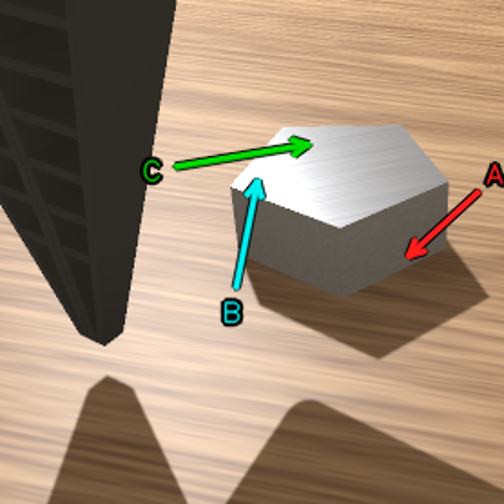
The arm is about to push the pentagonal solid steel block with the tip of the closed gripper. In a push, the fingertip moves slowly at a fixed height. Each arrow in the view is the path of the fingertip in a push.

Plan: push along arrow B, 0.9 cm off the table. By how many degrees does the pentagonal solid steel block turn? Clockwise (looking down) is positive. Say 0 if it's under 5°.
38
